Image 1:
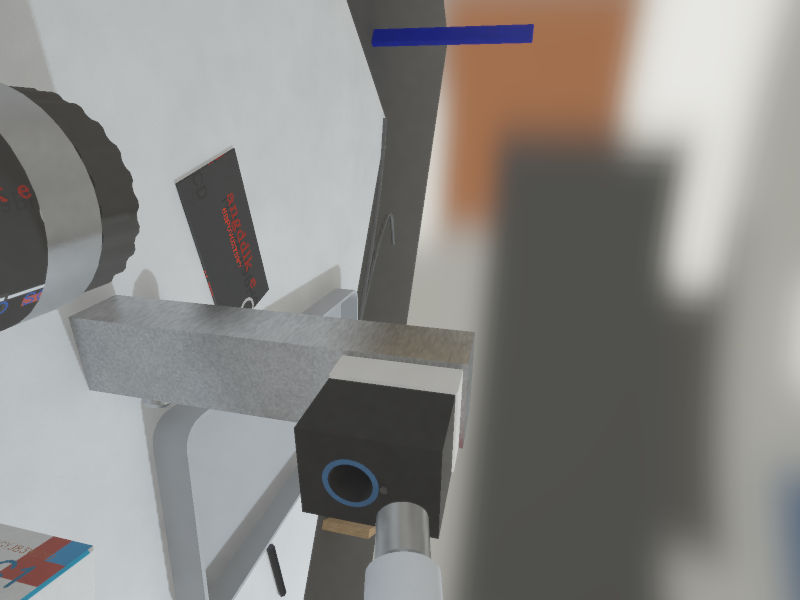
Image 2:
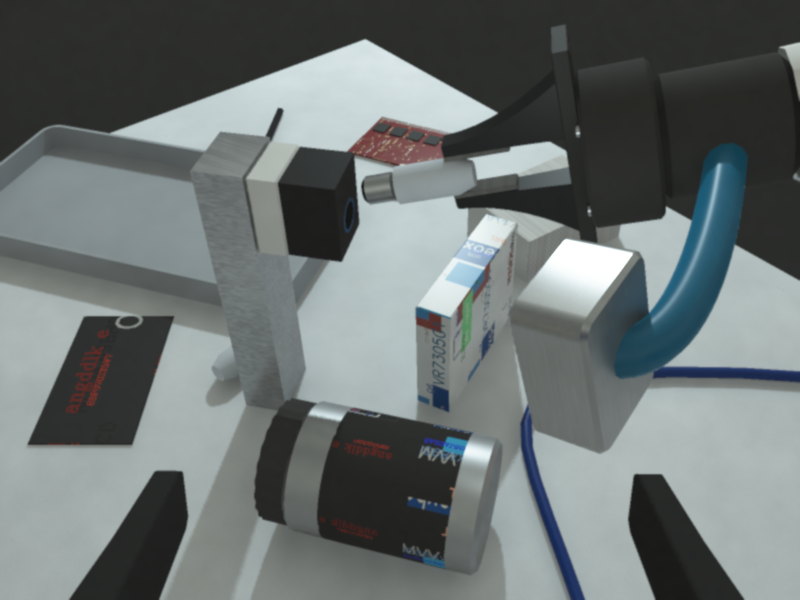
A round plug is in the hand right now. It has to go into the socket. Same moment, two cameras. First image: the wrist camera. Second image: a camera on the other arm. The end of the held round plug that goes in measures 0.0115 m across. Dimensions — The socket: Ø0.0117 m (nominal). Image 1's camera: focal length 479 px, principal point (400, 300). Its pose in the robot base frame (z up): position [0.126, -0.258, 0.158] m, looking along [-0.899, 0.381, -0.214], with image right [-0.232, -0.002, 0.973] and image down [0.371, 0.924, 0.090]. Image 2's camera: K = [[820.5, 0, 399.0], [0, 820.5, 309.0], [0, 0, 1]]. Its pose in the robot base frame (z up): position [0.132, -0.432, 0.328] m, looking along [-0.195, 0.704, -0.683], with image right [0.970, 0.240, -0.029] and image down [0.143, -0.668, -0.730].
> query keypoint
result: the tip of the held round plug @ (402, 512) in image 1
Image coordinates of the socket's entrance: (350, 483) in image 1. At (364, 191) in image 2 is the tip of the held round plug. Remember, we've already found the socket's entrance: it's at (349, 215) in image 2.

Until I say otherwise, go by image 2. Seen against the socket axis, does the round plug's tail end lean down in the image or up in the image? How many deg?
Up, 15 degrees
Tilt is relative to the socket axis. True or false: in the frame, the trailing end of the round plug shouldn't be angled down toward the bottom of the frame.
False
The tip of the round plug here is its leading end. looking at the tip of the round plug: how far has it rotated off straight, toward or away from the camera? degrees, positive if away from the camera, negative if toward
+3°
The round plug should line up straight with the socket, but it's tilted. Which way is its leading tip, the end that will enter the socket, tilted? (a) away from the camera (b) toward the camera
a
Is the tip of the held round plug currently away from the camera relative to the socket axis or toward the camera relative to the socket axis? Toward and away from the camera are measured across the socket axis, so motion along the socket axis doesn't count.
Toward
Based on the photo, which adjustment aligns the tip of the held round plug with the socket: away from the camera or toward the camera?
Away
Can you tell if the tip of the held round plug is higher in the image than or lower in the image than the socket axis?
Higher
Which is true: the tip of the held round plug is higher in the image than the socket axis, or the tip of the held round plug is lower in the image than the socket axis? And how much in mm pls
Higher, 10 mm
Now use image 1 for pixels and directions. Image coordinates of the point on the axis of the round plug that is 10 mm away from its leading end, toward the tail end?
(402, 555)
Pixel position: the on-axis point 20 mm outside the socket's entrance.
(318, 551)
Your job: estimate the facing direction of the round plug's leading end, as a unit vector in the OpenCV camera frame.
[-0.01, -0.49, 0.87]
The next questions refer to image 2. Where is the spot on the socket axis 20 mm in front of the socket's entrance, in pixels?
(395, 221)
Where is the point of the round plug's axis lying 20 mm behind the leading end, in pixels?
(412, 183)
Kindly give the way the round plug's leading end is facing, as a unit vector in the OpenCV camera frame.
[-0.96, 0.12, 0.27]
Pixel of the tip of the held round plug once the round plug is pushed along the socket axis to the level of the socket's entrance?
(344, 188)
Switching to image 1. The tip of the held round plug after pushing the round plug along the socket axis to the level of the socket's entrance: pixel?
(410, 485)
